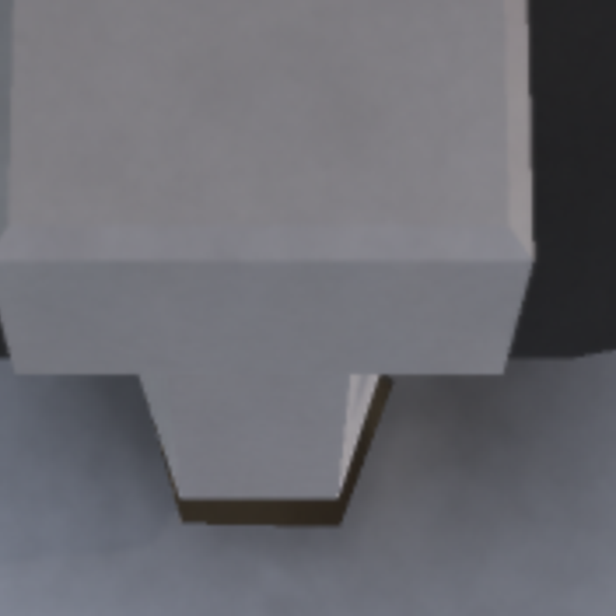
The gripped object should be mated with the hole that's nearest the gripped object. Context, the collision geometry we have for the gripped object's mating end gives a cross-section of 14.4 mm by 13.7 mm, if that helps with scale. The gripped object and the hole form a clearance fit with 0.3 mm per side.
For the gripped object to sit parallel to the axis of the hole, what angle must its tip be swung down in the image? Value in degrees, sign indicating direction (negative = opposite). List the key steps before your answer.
Tip at (259, 400)
30 mm back along its center line: (259, 168)
If it were straight, that would be at (214, 230)
The difference has a component of 62.8 px up in the image
At about 21.48 px/mm, that's 62.8 / 21.48 = 2.9 mm
Its rear end leans asin(2.9 / 30) = 6° that way, so its tip points down in the image
Final answer: -6
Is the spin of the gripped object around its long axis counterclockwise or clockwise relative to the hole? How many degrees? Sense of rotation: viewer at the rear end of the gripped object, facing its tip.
3° counterclockwise
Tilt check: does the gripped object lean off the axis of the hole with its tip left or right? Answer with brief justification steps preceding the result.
Tip at (259, 400)
30 mm back along its center line: (259, 168)
If it were straight, that would be at (214, 230)
The difference has a component of 44.5 px right
At about 22.09 px/mm, that's 44.5 / 22.09 = 2.0 mm
Its rear end leans asin(2.0 / 30) = 4° that way, so its tip points left
Final answer: left
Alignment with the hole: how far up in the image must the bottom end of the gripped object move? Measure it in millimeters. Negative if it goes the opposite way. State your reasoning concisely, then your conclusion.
Tip at (259, 400), hole at (264, 418)
Gap along the axis ≈ 4.9 mm
Pushed straight in, it lands at (264, 421)
Its miss has a component of 3.2 px down in the image
Scale that way ≈ 16.53 px/mm
Offset = 3.2 / 16.53 = 0.2 mm
Final answer: 0.2
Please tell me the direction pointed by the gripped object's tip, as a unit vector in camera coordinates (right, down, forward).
[0.00, 0.20, 0.98]
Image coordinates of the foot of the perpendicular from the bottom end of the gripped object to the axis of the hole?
(259, 397)
